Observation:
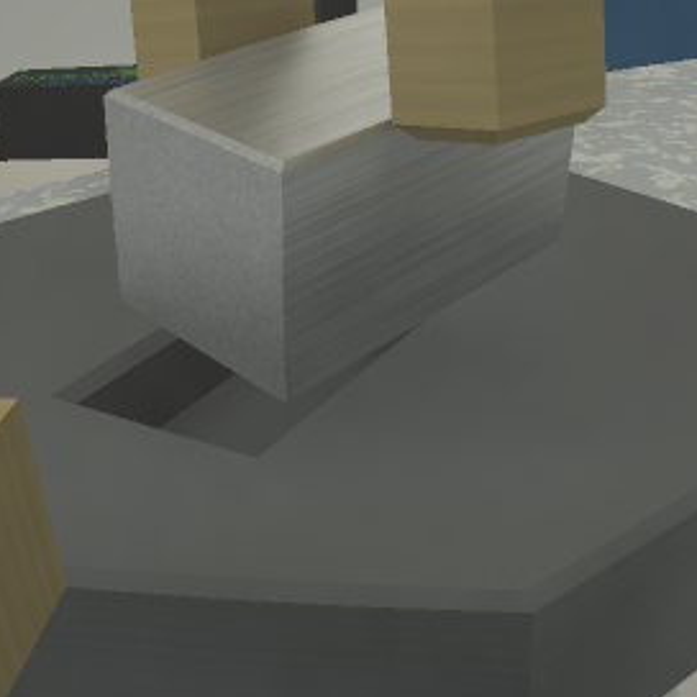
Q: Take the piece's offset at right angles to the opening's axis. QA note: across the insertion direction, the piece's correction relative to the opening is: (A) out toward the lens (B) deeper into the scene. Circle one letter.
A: B
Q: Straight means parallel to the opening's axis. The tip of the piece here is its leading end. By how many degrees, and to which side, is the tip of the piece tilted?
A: 3° to the left
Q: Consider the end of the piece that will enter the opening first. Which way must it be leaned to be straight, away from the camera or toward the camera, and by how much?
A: Toward the camera, 9°
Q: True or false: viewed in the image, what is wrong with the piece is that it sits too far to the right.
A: True
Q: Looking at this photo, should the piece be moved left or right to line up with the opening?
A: It should be moved left.
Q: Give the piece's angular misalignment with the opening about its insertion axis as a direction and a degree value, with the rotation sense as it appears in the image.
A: clockwise 13 deg
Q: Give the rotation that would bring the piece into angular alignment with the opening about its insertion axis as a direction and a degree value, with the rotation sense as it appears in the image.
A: anticlockwise 13 deg
